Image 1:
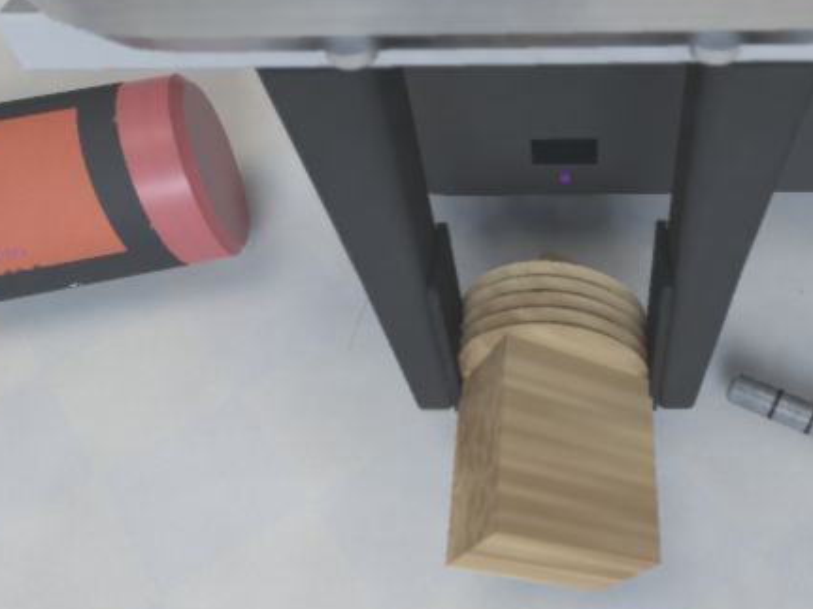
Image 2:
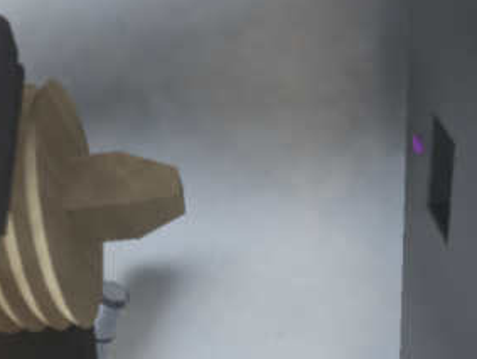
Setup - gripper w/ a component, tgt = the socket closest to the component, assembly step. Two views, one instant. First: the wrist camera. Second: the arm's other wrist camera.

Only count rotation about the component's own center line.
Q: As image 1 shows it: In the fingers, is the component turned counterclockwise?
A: no
